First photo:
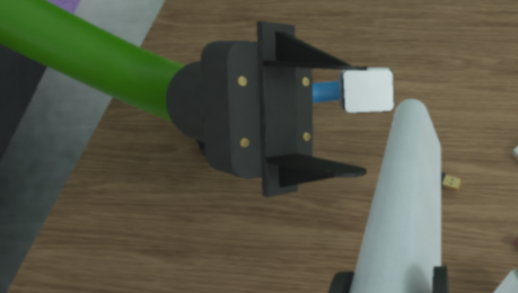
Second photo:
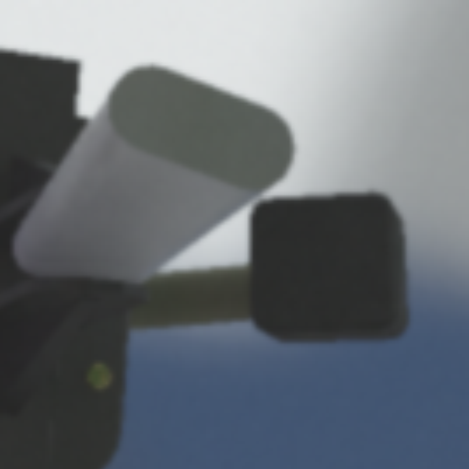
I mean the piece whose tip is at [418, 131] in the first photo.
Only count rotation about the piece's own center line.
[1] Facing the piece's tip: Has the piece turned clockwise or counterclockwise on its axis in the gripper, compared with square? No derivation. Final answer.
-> clockwise
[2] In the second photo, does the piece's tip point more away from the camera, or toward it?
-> toward
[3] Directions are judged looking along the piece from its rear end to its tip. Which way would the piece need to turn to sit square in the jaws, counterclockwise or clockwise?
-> clockwise
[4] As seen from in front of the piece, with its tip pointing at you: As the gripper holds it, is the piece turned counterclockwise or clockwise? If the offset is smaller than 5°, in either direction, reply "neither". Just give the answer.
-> clockwise
